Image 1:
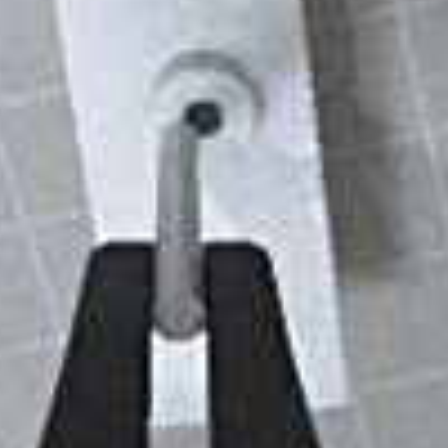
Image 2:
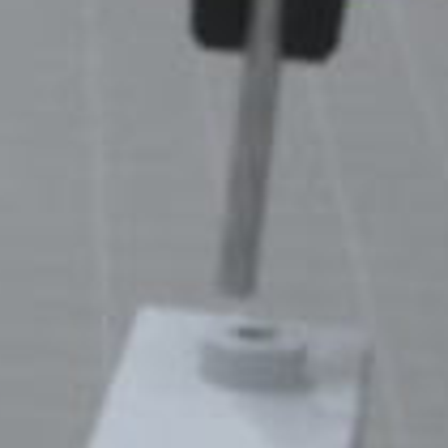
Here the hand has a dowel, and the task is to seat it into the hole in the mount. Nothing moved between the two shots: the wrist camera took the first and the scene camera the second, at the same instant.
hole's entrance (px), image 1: (203, 118)
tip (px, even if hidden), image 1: (178, 136)
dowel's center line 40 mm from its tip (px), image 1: (179, 289)
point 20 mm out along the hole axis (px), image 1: (206, 201)
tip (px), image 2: (234, 297)
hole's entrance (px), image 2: (255, 333)
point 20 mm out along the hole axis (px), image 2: (270, 183)
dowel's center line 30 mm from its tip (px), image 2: (262, 65)
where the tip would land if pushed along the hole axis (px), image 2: (231, 330)
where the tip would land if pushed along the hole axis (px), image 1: (178, 119)
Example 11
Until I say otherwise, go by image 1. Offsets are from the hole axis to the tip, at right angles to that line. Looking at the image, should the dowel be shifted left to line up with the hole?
No
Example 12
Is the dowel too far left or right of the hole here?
left
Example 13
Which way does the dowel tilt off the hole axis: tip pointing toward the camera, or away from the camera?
away
